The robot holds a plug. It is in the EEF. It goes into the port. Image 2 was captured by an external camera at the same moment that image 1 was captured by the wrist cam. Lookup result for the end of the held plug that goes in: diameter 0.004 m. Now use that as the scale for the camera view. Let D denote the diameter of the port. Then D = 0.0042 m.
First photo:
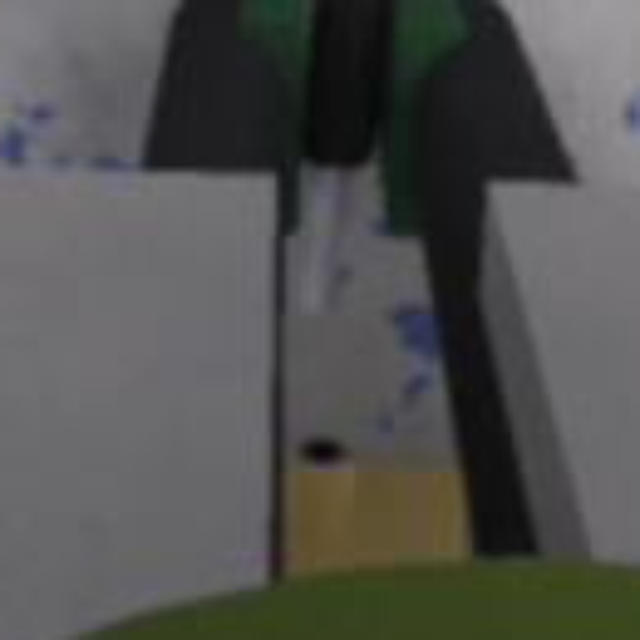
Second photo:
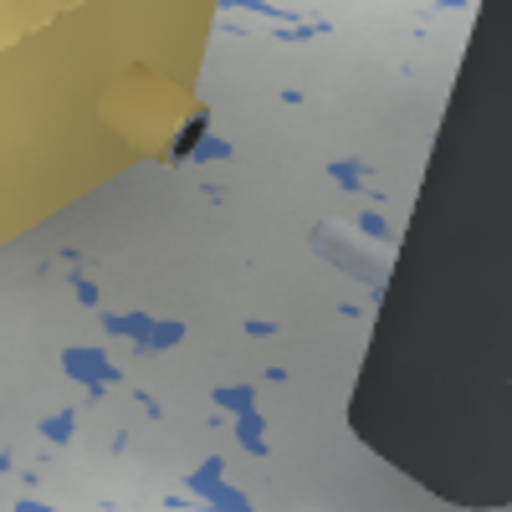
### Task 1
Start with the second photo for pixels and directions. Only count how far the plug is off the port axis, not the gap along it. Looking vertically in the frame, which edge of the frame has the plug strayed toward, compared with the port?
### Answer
The bottom edge

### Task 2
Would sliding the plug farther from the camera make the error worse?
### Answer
Yes

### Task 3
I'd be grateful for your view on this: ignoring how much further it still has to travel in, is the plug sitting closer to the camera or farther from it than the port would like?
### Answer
farther
